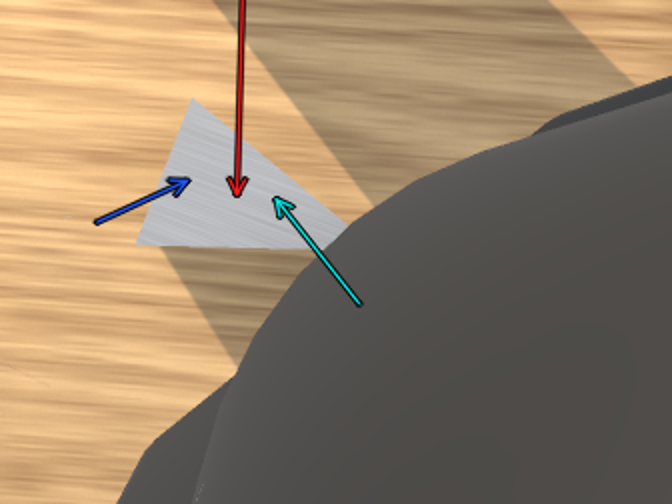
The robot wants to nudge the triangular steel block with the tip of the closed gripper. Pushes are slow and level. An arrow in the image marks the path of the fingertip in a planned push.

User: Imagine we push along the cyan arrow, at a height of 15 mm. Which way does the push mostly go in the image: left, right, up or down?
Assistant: up

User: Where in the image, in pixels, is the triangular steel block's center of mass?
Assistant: (238, 198)

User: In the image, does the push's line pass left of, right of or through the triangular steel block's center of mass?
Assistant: Right of it

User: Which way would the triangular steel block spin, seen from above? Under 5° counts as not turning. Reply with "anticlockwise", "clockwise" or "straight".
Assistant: anticlockwise
